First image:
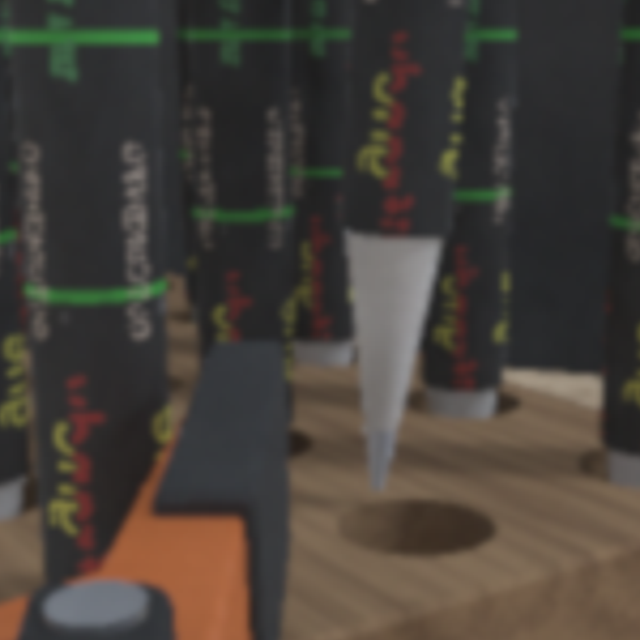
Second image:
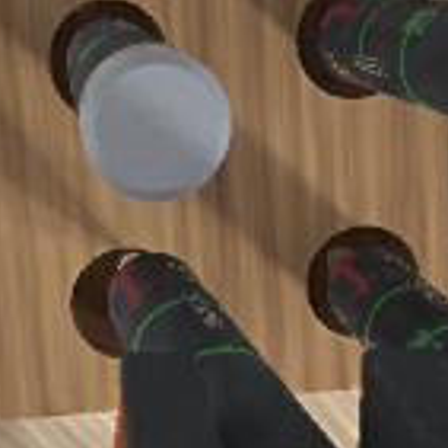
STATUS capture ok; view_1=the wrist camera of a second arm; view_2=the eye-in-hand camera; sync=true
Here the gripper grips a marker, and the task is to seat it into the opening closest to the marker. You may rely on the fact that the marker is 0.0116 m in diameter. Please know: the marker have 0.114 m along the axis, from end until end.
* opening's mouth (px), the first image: (416, 525)
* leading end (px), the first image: (377, 488)
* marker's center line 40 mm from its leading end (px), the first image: (402, 111)
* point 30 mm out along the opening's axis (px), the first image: (420, 238)
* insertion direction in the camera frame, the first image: [0.00, 0.97, 0.26]
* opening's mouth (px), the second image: (127, 304)
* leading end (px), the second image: (126, 255)
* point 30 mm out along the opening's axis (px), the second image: (140, 358)
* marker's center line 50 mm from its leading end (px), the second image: (182, 344)
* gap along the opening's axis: 1.8 mm
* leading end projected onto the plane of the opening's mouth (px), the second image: (126, 253)
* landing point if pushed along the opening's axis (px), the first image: (377, 504)
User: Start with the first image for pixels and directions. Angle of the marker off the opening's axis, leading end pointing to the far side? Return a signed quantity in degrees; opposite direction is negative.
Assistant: -2
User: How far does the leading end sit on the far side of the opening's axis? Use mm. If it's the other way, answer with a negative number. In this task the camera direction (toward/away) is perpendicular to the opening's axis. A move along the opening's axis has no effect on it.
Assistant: 6.1
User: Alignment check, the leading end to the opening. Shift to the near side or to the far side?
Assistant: near side
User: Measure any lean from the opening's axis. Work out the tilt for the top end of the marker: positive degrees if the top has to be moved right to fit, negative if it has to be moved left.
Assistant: -3°
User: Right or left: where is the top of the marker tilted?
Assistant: right
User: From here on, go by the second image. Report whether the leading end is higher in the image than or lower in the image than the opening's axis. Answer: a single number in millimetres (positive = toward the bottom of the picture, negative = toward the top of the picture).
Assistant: -7.4
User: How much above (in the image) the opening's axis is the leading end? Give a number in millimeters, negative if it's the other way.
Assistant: 7.4
